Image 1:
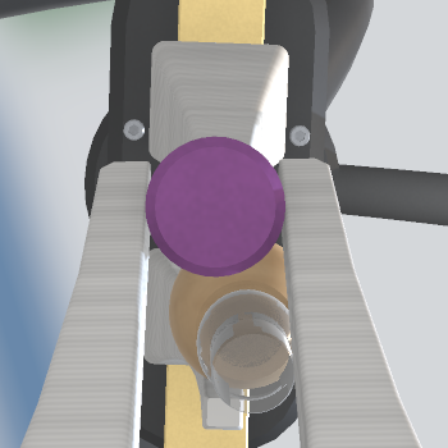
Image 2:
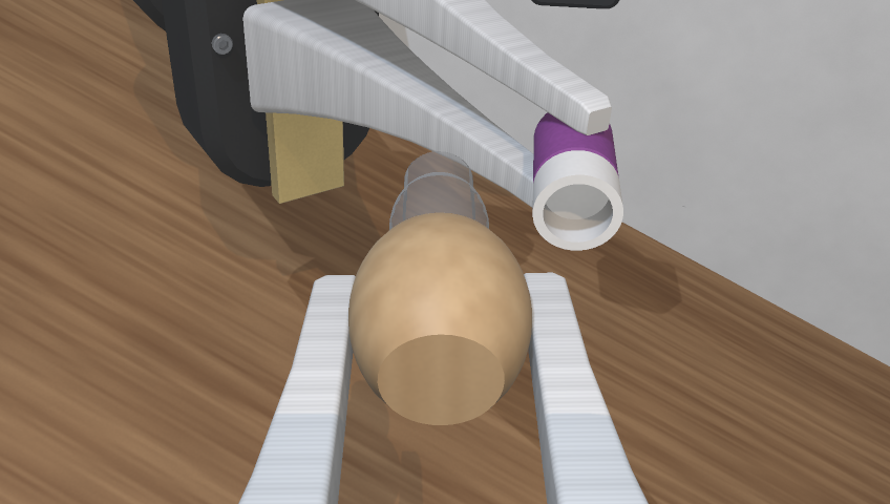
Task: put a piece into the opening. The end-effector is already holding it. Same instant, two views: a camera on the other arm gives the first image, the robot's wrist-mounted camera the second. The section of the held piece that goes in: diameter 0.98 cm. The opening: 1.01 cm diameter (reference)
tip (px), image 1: (253, 373)
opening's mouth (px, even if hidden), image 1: (215, 196)
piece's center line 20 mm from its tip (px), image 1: (245, 327)
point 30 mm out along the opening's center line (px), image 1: (215, 188)
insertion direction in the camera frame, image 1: [0.00, -0.01, -1.00]
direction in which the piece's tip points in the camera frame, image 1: [0.01, 0.09, -1.00]
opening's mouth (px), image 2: (577, 213)
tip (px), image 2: (438, 179)
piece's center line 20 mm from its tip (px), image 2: (439, 264)
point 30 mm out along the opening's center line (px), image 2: (586, 352)
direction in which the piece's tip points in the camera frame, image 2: [-0.01, -0.60, 0.80]
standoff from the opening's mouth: 1 mm
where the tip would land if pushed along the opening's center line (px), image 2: (439, 177)
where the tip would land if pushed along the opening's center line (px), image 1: (253, 374)

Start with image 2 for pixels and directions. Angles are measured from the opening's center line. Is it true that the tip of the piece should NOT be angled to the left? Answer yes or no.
yes

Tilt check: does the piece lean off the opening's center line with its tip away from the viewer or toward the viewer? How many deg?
toward, 1°

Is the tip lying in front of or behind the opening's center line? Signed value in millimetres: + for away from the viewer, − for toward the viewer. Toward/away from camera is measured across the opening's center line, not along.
-5

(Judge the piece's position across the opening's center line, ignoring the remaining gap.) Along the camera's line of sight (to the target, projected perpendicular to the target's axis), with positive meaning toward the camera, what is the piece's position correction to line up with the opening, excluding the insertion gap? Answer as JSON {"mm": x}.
{"mm": -5}

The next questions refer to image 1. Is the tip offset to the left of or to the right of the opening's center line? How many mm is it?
right, 4 mm

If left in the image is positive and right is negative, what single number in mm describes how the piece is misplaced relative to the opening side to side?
-4 mm

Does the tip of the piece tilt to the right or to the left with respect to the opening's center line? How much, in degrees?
right, 1°

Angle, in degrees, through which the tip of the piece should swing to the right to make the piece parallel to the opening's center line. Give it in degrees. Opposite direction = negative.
-1

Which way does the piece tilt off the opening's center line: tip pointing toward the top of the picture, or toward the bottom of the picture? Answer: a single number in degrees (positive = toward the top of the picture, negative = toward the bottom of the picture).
-6

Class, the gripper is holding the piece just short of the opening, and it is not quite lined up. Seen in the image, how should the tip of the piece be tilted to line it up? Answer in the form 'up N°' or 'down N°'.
up 6°
